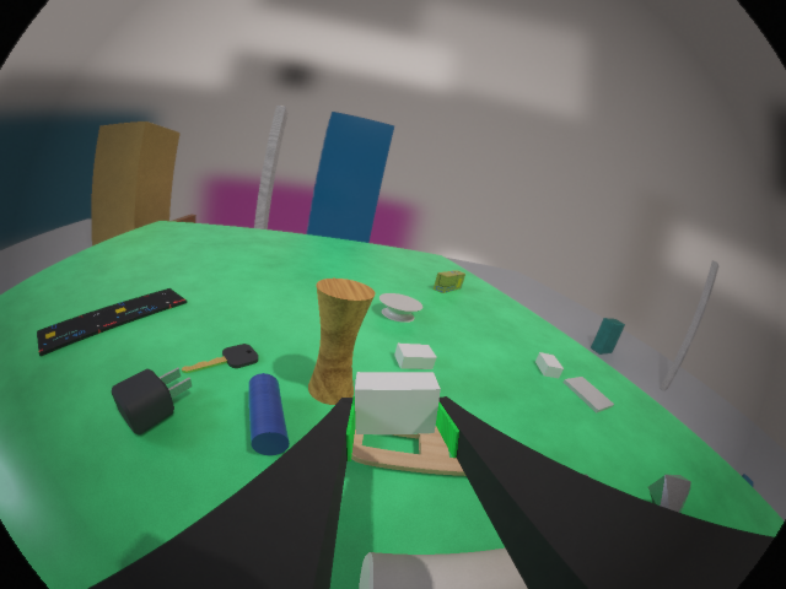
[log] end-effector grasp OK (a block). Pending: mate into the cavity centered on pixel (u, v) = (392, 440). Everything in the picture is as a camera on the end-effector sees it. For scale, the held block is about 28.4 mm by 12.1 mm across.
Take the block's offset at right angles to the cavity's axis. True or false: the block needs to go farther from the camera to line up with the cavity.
True
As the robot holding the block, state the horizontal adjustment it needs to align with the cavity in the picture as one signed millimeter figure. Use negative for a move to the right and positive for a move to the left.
-1.3 mm
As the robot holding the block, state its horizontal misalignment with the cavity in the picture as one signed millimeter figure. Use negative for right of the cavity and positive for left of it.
+1.3 mm
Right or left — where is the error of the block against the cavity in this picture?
Left
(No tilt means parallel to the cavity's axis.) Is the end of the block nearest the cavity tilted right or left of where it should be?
right
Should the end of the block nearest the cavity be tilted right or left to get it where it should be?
left
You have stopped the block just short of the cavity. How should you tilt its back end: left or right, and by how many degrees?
Right, 11°
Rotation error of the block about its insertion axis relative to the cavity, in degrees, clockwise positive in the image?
-4
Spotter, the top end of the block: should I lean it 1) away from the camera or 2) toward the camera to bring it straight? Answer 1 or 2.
2
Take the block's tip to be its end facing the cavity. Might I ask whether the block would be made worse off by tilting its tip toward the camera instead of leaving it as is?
Yes
